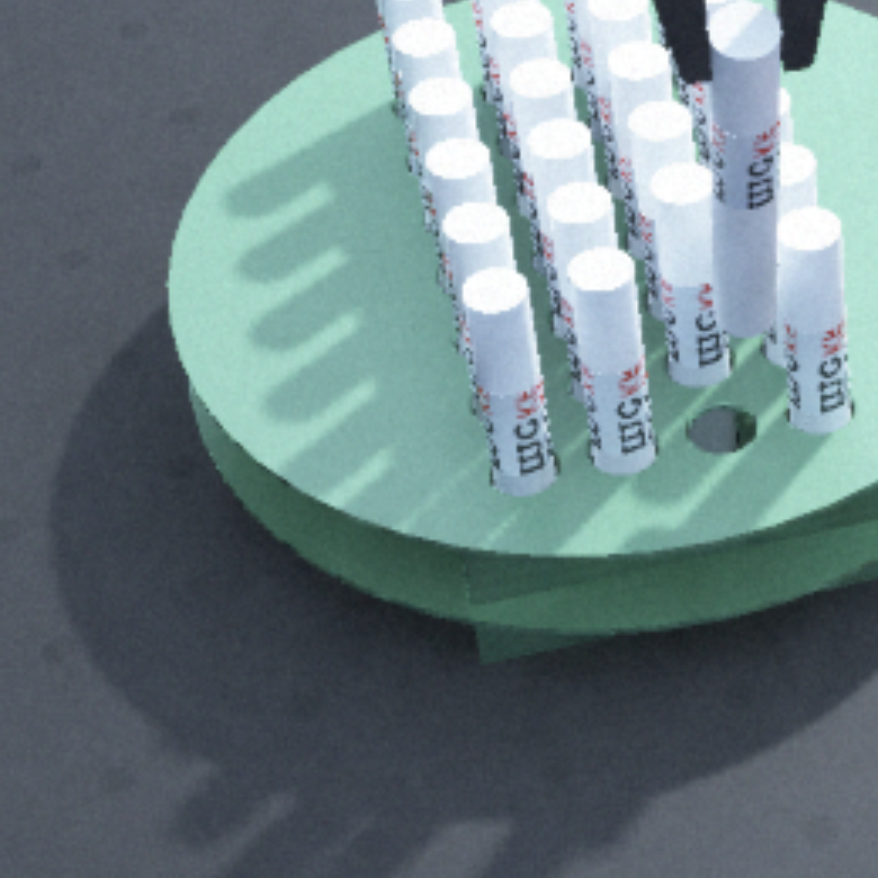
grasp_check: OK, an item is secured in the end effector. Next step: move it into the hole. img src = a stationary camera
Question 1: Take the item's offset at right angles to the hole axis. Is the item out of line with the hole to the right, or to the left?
right
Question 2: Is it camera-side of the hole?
Yes.
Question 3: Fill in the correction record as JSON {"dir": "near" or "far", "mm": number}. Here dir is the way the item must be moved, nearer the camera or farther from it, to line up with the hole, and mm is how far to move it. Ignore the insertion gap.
{"dir": "far", "mm": 3.4}
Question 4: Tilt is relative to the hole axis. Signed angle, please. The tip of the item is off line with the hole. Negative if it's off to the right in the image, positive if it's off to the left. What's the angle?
2.4°
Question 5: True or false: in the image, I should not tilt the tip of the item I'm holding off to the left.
True
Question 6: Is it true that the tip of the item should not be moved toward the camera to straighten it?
No
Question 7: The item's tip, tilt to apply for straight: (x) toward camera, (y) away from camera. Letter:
x
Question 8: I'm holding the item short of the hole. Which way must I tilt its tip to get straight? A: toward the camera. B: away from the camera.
A
